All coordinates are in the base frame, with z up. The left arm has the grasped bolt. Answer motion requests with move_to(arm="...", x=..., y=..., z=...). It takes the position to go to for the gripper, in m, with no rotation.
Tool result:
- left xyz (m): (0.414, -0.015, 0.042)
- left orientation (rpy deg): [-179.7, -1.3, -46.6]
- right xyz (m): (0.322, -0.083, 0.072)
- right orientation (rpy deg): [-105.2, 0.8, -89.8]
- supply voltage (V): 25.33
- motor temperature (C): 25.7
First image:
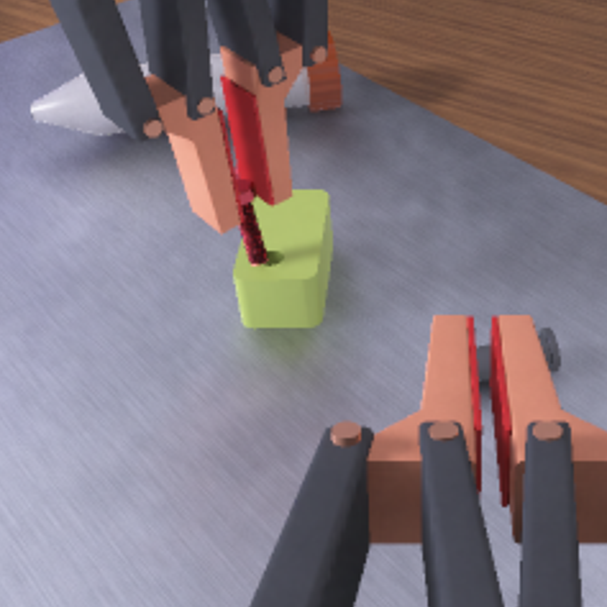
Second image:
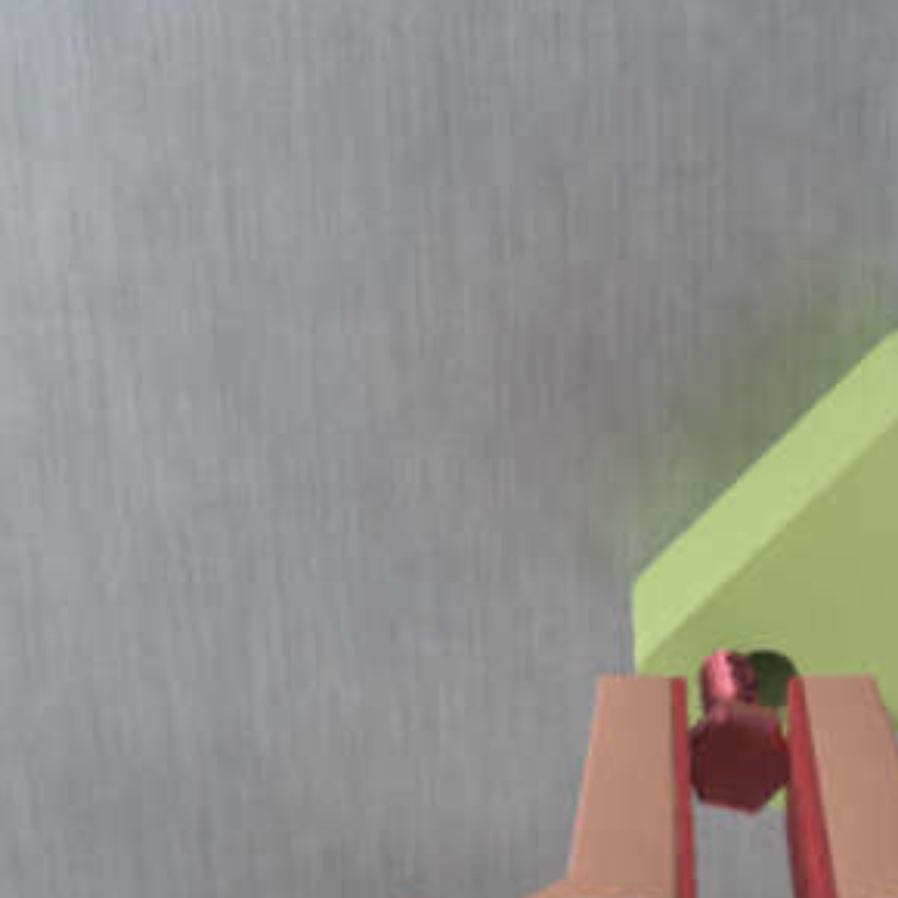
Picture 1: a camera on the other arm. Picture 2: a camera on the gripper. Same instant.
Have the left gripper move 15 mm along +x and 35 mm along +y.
move_to(arm="left", x=0.429, y=0.020, z=0.042)
